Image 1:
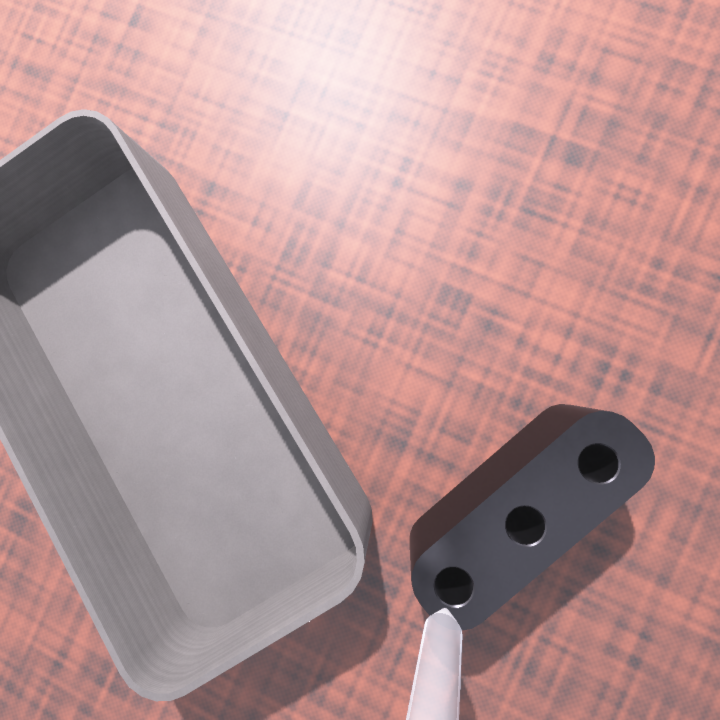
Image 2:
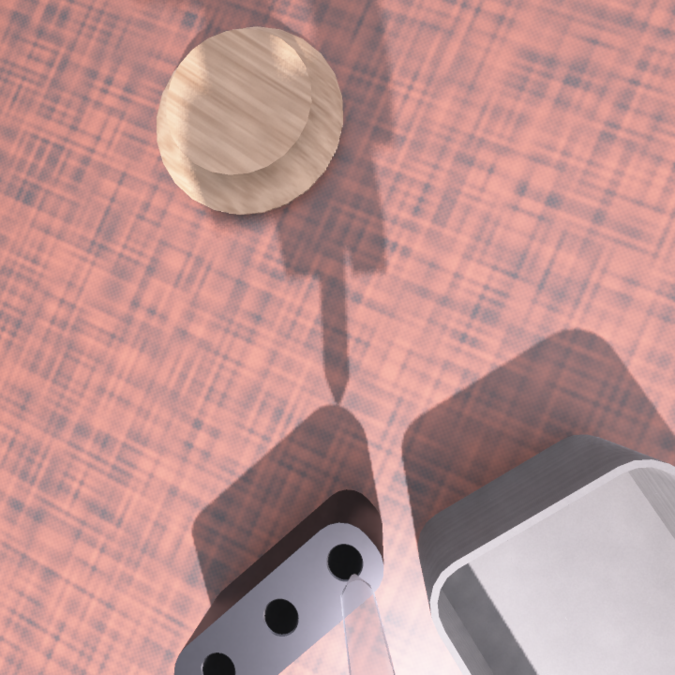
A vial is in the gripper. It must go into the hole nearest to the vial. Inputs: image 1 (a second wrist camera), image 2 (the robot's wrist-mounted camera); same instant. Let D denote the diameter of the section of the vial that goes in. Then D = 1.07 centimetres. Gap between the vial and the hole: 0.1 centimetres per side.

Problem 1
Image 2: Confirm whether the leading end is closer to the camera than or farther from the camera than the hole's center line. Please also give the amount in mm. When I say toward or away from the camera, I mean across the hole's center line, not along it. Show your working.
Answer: Image 2: leading end at x=354, y=578, hole at x=344, y=562
Image 1: leading end at x=445, y=612, hole at x=453, y=586
Let g be the gap along the axis, d the offset away from image 2's camera, and s the offset to the right in image 2
s ≈ 3.9 mm
In image 2 it looks 3.8 mm out along the axis: 0.5 g + 0.87 d - 0.02 s = 3.8
In image 1 it looks 6.1 mm out along the axis: 0.48 g - 0.82 d - 0.32 s = 6.1
Solving: g = 11.6 mm, d = -2.2 mm
Answer: closer, 2.2 mm

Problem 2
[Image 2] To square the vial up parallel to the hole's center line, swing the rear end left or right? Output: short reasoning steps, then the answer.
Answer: Leading end at x=354, y=578
30 mm back along its center line: x=368, y=654
If it were straight, that would be at x=346, y=653
The difference has a component of 21.6 px right
At about 4.06 px/mm, that's 21.6 / 4.06 = 5.3 mm
Its rear end leans asin(5.3 / 30) = 10° that way, so its leading end points left
Answer: left
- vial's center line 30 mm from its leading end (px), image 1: x=436, y=688
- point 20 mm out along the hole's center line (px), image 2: x=339, y=600
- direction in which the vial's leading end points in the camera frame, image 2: [-0.08, 0.05, 1.00]
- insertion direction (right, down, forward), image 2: [0.10, 0.05, 0.99]
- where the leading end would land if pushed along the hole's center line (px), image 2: x=356, y=558
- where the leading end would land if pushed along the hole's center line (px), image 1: x=441, y=591

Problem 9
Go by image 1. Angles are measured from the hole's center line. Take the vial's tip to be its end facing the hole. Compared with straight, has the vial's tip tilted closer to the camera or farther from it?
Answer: Farther from the camera.
